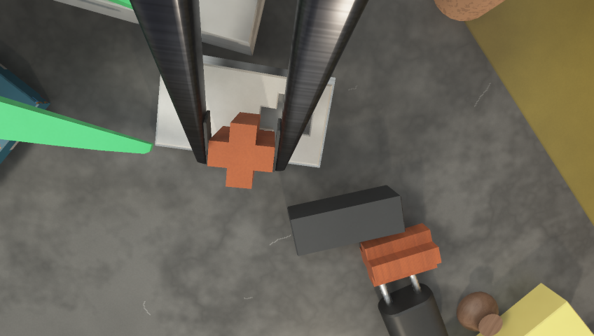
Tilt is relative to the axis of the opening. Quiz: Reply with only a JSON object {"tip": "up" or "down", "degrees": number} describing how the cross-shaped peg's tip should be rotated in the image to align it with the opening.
{"tip": "down", "degrees": 2}

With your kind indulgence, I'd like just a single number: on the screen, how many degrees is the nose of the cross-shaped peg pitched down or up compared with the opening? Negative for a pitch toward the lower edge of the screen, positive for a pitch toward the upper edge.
+2°

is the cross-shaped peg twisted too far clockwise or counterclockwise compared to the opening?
counterclockwise

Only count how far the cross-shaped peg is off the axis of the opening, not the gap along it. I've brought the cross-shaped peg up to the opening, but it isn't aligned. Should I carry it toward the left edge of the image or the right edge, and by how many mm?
The right edge, 18 mm

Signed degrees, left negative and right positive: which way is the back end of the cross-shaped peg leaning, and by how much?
-2°

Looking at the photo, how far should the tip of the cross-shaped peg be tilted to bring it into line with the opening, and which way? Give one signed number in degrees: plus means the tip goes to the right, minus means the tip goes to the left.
-2°

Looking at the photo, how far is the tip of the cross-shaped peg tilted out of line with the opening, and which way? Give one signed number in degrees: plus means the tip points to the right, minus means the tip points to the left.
2°

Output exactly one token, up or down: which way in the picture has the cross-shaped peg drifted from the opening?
down

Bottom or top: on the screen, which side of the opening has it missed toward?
bottom

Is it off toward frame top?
No
